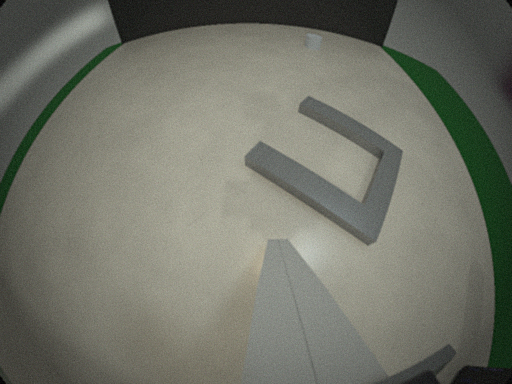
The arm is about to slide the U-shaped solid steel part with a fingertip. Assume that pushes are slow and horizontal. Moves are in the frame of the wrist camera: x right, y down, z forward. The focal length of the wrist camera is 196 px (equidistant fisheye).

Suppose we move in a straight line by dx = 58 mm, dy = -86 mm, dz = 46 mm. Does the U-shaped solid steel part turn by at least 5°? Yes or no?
Yes

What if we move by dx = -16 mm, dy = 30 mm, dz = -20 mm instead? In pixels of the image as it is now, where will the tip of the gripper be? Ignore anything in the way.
(255, 293)
